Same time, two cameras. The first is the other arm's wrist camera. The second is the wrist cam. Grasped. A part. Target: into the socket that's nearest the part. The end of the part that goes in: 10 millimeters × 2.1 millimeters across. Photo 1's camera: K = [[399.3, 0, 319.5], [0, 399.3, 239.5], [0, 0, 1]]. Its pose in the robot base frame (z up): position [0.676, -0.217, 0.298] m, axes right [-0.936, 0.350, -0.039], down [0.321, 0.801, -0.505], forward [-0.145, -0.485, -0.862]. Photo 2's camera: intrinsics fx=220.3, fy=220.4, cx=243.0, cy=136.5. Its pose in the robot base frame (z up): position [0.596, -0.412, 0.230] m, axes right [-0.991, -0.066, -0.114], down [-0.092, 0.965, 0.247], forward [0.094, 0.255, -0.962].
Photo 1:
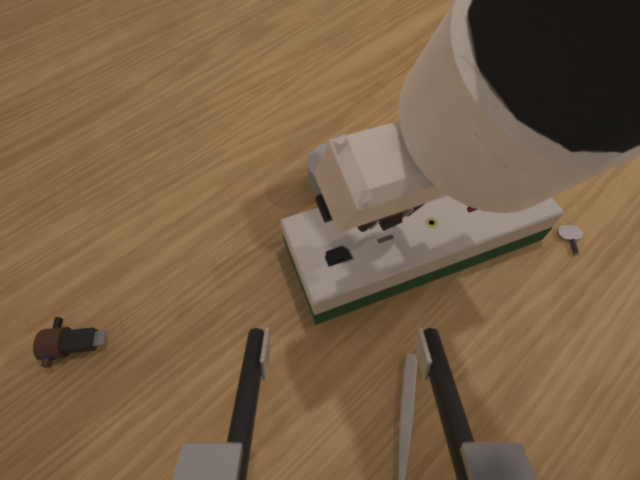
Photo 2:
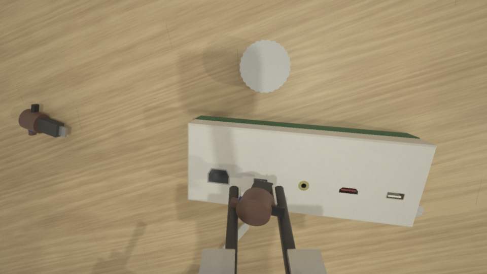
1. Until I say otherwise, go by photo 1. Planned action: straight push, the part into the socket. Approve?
No. Swing the part's back end 8° right and 5° to the far side, pivoting on its tip. Shift the part 1 mm left and 5 mm to the near side. Then guide it straight in.
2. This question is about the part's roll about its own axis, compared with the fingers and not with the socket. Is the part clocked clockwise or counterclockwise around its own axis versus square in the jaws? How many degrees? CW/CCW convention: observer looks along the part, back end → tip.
clockwise, 3°
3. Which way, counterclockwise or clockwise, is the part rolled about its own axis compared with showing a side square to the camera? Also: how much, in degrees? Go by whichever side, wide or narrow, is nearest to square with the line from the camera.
counterclockwise, 23°
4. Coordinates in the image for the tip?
[390, 226]
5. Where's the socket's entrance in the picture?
[385, 238]
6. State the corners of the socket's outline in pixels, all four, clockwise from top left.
[376, 239], [391, 234], [394, 238], [378, 243]
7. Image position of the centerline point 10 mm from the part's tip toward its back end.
[389, 219]
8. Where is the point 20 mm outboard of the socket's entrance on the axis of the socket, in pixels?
[388, 222]
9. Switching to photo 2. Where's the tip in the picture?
[265, 182]
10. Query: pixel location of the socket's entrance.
[260, 180]
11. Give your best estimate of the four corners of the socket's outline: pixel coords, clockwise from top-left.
[253, 178], [267, 179], [267, 183], [253, 182]
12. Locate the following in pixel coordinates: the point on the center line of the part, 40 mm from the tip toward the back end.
[253, 210]
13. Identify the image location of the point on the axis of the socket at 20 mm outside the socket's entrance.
[259, 193]
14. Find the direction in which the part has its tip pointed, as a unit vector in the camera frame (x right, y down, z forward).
[0.27, -0.22, 0.94]
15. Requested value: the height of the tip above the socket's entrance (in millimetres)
8 mm
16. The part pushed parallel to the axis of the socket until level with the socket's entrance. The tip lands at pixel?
[265, 178]
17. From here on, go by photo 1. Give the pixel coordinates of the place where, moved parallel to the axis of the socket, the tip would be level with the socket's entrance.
[388, 233]
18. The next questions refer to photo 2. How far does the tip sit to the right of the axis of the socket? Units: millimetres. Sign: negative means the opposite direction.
4
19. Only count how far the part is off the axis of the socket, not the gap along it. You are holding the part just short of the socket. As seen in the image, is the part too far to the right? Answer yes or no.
Yes
